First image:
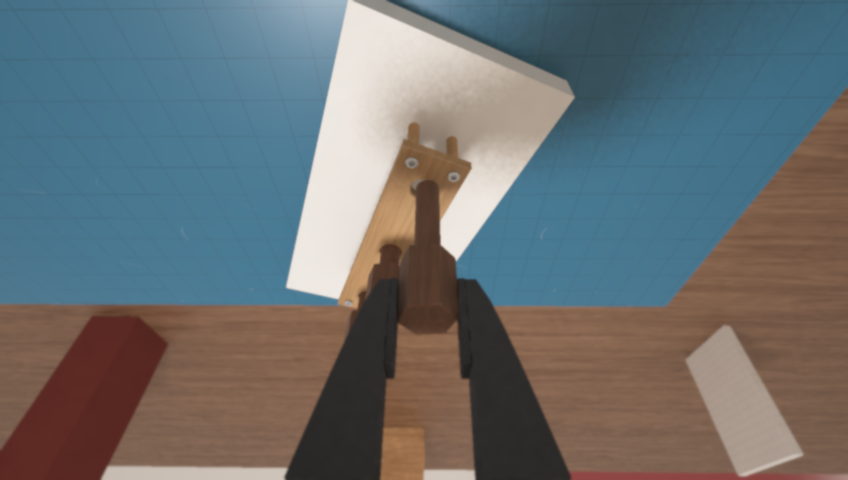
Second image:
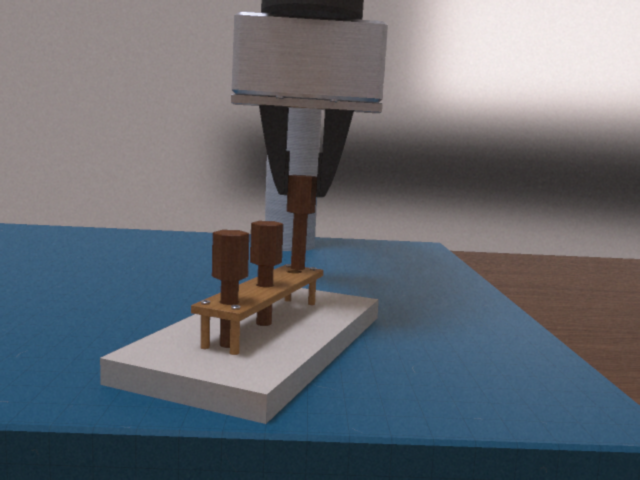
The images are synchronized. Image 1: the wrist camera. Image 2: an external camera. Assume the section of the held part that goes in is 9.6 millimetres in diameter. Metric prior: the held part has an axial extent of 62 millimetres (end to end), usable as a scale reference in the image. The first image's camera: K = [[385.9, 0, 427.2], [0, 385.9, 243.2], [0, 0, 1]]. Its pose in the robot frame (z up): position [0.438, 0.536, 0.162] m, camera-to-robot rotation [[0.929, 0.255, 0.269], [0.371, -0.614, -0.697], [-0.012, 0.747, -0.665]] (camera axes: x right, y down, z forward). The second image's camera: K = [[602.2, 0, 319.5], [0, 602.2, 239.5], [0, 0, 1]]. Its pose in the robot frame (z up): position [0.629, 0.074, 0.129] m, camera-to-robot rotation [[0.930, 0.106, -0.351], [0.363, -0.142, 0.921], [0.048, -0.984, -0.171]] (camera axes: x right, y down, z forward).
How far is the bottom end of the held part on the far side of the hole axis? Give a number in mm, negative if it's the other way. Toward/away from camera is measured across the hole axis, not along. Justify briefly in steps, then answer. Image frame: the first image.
The first image: leading end at x=427, y=189, hole at x=421, y=189
The second image: leading end at x=297, y=268, hole at x=293, y=271
Let g be the gap along the axis, d the offset away from the first image's camera, and s the offset to the right in the first image
s ≈ 2.3 mm
In the first image it looks -0.3 mm out along the axis: 0.65 g + 0.76 d - 0.01 s = -0.3
In the second image it looks 2.1 mm out along the axis: 0.97 g - 0.22 d - 0.01 s = 2.1
Solving: g = 1.8 mm, d = -1.9 mm
So: -1.9

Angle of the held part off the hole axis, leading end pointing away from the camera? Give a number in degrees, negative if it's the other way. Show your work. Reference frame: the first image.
Leading end at x=427, y=189
50 mm back along its center line: x=427, y=287
If it were straight, that would be at x=425, y=289
The difference has a component of 1.7 px toward the camera
At about 1.78 px/mm, that's 1.7 / 1.78 = 1.0 mm
Its rear end leans asin(1.0 / 50) = 1° that way, so its leading end points away from the camera
So: 1

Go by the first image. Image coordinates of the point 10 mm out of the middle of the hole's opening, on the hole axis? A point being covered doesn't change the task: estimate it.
x=421, y=205

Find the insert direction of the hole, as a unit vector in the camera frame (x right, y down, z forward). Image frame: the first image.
[0.01, -0.75, 0.67]

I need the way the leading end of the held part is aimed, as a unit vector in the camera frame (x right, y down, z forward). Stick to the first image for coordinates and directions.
[0.00, -0.73, 0.68]

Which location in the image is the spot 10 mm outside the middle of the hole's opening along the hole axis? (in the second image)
x=294, y=256

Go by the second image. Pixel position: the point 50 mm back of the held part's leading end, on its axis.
x=301, y=194

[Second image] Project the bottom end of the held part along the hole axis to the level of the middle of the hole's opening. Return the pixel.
x=297, y=271

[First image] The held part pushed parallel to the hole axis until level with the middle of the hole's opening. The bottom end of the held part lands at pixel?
x=427, y=186
